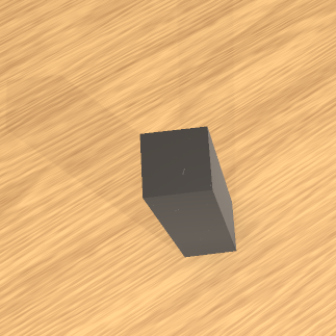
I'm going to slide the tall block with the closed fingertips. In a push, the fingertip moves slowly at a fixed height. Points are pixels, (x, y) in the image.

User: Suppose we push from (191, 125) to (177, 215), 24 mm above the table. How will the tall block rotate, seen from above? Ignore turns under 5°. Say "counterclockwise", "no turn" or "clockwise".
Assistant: counterclockwise
